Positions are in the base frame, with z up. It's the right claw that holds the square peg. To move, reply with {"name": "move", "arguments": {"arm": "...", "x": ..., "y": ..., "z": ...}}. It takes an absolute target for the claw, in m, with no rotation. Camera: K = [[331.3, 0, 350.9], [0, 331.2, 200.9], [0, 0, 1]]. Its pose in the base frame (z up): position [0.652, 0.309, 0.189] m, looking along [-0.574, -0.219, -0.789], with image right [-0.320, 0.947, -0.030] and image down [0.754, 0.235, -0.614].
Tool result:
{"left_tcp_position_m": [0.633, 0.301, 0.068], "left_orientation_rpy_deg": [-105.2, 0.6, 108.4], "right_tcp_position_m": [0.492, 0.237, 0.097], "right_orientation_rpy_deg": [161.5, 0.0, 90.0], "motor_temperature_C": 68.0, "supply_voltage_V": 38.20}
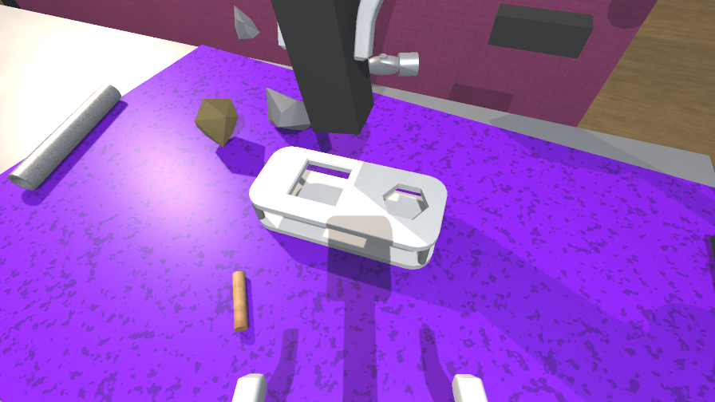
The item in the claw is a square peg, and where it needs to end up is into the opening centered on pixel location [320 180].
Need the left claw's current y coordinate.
0.301 m
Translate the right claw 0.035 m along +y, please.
{"name": "move", "arguments": {"arm": "right", "x": 0.492, "y": 0.272, "z": 0.097}}
